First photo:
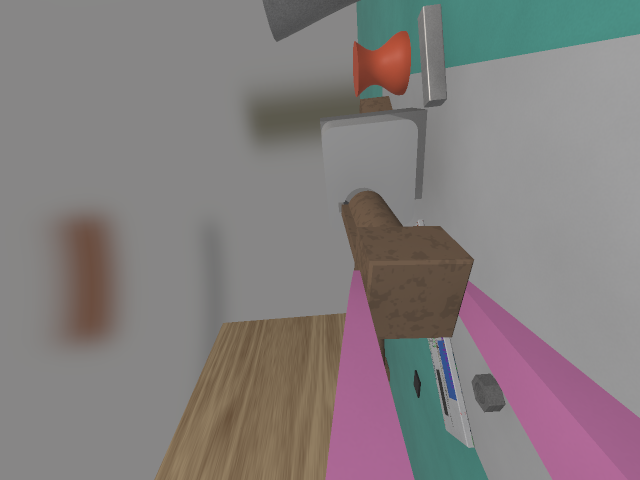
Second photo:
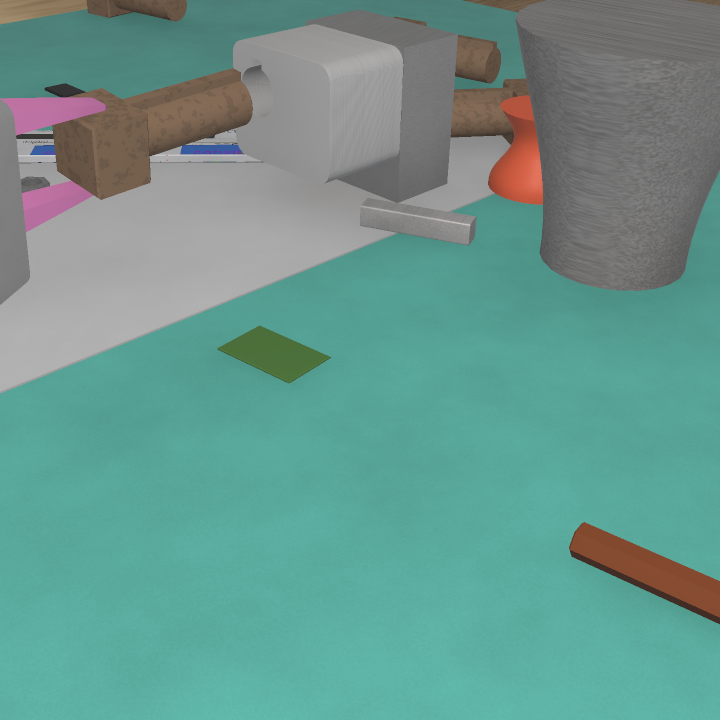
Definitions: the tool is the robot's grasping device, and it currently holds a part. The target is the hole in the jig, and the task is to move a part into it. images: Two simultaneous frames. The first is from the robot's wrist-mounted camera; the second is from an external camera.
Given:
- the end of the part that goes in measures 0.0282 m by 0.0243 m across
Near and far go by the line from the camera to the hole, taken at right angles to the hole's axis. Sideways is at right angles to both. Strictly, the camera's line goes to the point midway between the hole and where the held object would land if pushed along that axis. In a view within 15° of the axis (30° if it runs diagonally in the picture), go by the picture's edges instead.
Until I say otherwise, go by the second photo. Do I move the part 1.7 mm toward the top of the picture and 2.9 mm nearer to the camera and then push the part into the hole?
No. That move goes the wrong way. Roll the part 6° anticlockwise, as seen from its back end. Shift the part 1.7 mm toward the top of the picture and 2.9 mm further from the camera. Then push it straight in.

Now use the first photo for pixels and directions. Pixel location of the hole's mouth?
(362, 205)

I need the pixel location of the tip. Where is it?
(366, 209)

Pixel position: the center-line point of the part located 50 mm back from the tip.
(384, 245)

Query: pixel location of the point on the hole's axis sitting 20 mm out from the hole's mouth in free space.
(366, 216)

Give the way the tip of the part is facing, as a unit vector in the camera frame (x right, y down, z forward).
[-0.03, -0.45, 0.89]

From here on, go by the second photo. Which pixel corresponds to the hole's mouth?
(257, 92)

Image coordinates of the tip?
(236, 101)

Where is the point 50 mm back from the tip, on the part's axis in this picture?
(154, 126)

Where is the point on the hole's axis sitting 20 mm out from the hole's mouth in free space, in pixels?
(226, 100)

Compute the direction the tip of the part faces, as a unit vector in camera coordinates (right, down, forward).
[0.70, -0.39, 0.60]

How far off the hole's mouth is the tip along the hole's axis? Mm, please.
16.4 mm

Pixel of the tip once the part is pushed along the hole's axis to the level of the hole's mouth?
(261, 94)

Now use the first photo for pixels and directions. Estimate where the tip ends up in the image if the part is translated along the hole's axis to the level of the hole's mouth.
(362, 200)

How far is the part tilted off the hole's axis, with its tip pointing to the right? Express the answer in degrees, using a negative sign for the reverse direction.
-2
